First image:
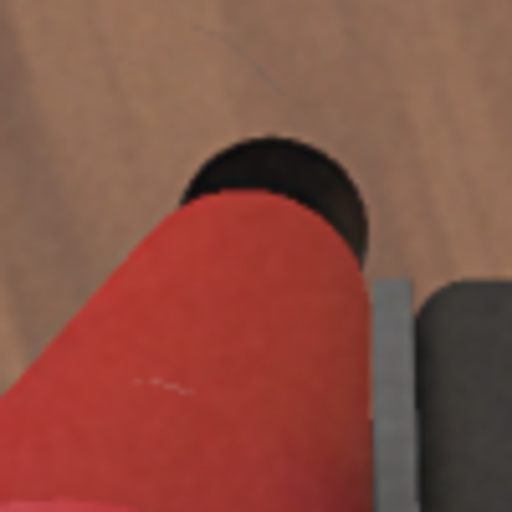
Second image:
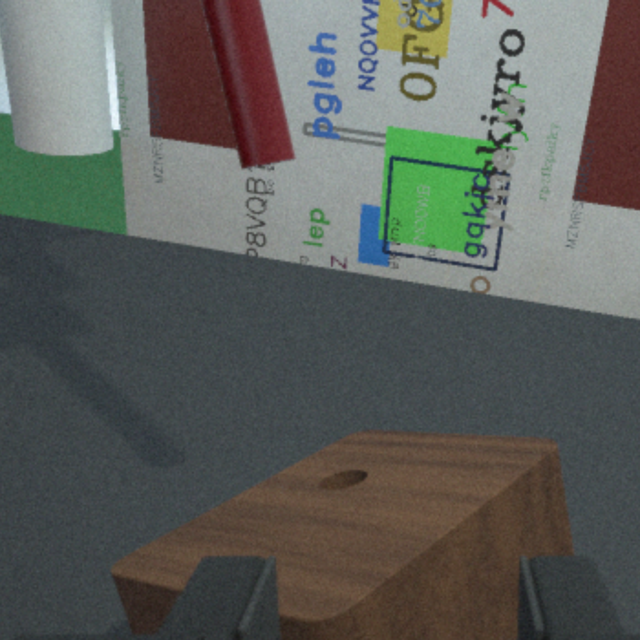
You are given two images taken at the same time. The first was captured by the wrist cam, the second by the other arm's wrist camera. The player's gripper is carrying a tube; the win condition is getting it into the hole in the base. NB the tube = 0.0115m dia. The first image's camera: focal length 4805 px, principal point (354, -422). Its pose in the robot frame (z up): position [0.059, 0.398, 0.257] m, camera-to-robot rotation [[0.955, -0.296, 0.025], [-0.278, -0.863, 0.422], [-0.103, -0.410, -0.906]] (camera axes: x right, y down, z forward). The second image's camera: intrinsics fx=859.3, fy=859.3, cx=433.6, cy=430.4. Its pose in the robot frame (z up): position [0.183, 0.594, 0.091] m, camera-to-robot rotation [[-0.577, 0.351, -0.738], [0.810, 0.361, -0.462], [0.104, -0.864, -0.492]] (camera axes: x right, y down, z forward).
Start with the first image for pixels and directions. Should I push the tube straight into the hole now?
Yes. It's lined up and straight, so slide it straight in.
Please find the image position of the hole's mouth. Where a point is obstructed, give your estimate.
(271, 234)
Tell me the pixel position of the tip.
(243, 319)
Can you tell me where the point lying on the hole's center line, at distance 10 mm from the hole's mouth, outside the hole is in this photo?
(268, 243)
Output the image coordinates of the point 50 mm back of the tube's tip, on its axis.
(206, 417)
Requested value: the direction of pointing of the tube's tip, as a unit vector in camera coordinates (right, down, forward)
[0.00, 0.09, 1.00]
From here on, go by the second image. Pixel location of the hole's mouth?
(343, 479)
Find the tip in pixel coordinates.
(268, 164)
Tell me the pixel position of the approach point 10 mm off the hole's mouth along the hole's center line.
(333, 440)
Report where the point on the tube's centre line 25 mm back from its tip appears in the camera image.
(239, 36)
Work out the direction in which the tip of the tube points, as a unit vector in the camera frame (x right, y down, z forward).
[0.18, 0.94, 0.30]
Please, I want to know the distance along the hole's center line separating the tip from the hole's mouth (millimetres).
72 mm
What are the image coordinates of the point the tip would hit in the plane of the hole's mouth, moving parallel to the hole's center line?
(343, 479)
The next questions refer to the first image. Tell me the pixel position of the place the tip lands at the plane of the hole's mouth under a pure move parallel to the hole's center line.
(270, 235)
